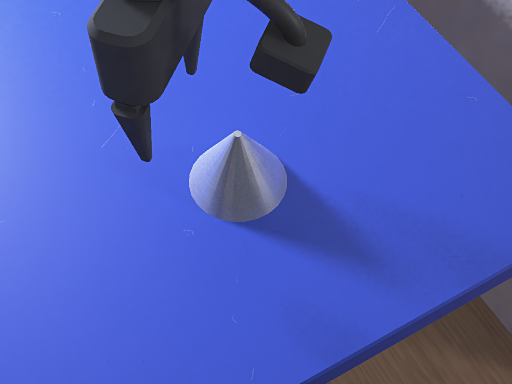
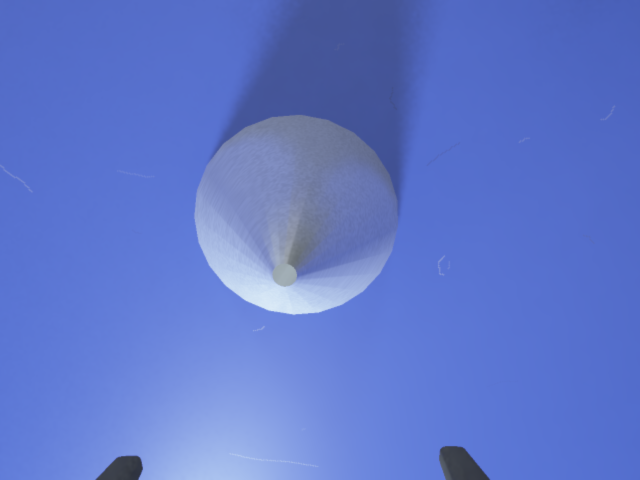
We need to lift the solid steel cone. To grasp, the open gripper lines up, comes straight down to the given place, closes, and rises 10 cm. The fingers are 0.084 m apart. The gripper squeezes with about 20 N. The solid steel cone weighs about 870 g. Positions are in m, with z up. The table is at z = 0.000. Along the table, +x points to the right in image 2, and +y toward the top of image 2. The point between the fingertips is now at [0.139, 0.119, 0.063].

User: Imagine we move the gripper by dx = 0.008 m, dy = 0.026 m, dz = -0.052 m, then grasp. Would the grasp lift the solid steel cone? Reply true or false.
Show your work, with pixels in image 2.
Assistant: Open fingertips: [210, 301] and [425, 295]
Their height above the table: 0.011 m
Way in: clear.
The fingers overlap it by 0.014 m from their tips.
They meet a corner or a slope.
That's too steep for friction to hold.
Answer: false

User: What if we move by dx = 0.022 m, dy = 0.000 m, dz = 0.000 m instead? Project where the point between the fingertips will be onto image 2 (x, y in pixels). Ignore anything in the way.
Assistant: [369, 459]

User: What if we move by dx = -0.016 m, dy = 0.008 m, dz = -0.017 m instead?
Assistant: [244, 395]

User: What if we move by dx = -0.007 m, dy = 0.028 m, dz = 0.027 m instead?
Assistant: [241, 456]
